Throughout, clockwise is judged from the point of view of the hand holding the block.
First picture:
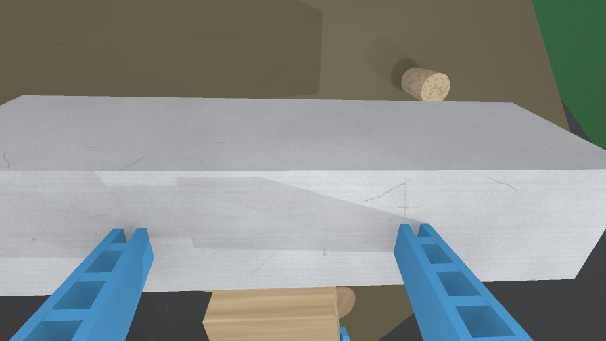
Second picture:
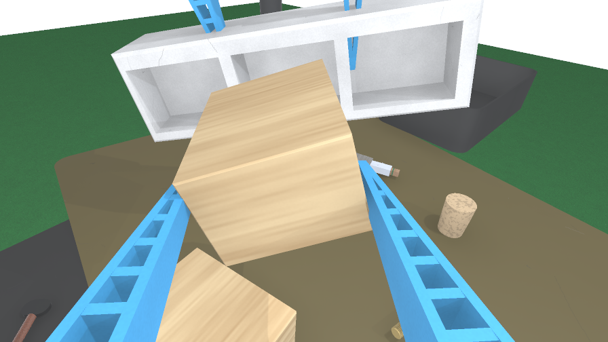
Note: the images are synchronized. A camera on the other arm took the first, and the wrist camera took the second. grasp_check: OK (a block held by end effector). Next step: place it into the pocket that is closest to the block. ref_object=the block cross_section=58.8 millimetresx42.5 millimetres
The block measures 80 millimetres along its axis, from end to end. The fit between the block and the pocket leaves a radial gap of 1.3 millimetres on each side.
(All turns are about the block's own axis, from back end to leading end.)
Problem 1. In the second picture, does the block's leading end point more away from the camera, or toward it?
away
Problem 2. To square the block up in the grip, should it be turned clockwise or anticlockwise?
clockwise
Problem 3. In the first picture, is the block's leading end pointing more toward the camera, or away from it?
toward
